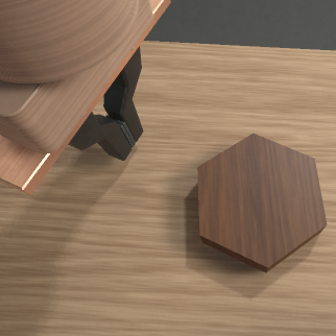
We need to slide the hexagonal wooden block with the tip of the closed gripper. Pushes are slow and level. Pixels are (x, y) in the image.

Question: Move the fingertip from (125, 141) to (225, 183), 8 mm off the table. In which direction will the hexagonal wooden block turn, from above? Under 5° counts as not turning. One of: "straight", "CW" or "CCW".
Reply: straight
